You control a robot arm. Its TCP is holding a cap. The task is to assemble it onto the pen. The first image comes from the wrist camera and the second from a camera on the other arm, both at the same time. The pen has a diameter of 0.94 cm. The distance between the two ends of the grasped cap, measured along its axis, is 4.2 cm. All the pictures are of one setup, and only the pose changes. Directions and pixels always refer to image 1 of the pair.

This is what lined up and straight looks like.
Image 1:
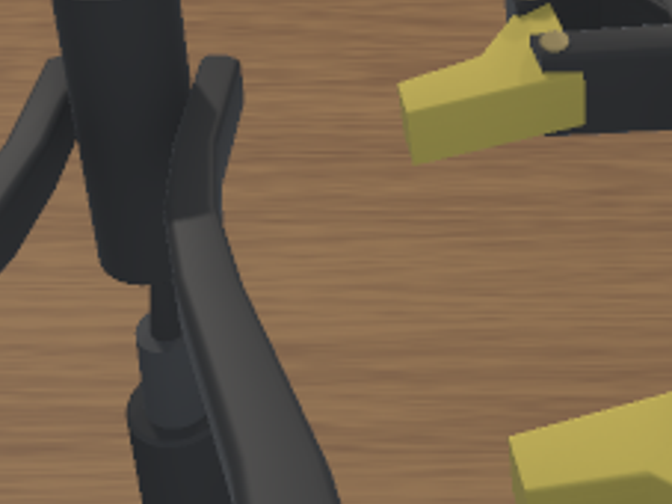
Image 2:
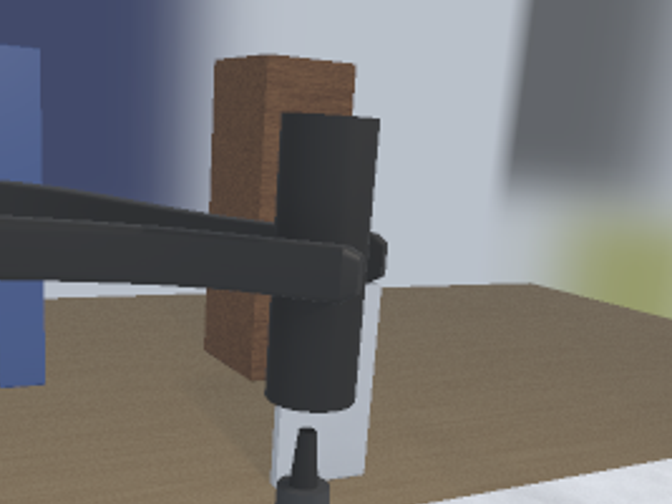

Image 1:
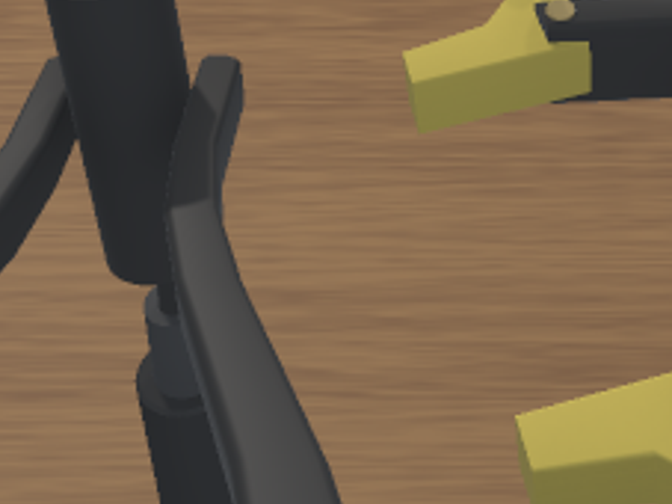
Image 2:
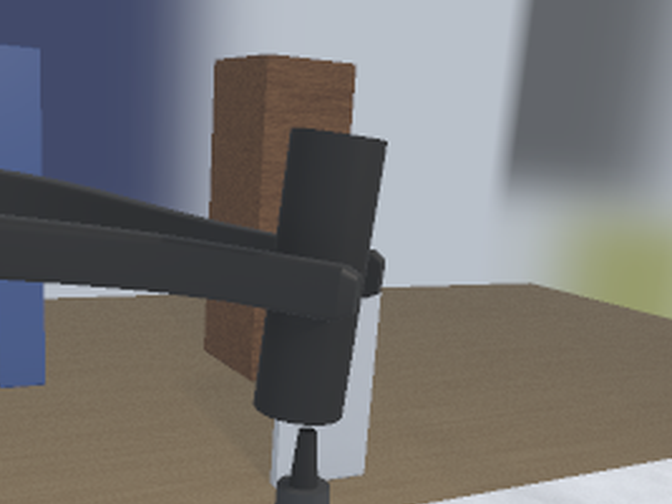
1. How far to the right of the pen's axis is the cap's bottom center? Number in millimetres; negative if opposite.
-0.5

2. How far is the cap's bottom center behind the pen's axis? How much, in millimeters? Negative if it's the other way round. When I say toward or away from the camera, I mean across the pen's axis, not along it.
-1.7
